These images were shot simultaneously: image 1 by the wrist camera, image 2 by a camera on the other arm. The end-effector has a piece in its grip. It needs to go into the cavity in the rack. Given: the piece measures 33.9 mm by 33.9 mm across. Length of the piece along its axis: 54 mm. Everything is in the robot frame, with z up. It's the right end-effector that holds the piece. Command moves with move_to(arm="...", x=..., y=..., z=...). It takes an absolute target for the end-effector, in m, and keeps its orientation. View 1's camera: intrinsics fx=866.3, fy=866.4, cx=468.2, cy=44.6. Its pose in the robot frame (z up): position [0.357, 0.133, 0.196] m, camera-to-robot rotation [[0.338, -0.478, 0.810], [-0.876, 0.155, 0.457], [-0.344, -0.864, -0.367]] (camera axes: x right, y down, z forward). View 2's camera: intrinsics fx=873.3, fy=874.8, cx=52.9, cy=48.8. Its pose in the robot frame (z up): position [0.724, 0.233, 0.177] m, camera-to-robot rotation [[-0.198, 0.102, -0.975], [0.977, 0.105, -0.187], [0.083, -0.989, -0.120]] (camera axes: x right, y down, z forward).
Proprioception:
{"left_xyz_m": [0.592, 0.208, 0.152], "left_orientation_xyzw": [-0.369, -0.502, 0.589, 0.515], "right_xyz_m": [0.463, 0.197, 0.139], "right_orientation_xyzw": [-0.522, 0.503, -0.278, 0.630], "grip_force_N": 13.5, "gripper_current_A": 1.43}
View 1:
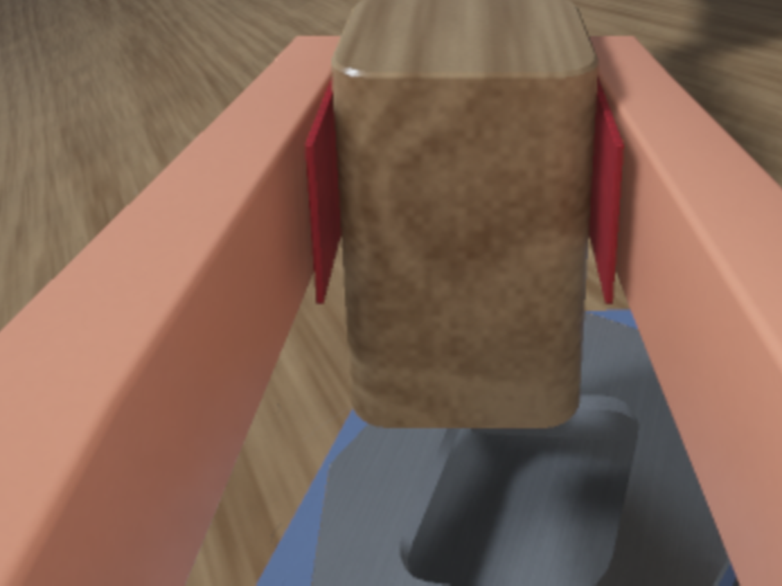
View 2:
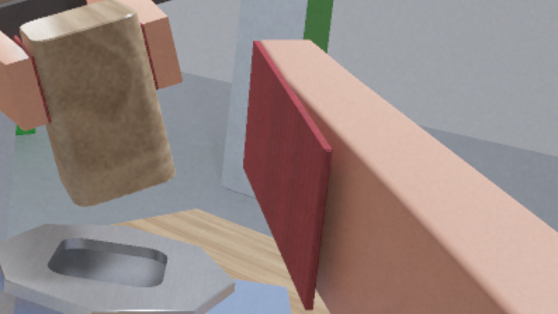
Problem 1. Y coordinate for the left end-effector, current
0.208

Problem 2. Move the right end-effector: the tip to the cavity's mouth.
move_to(arm="right", x=0.462, y=0.197, z=0.110)
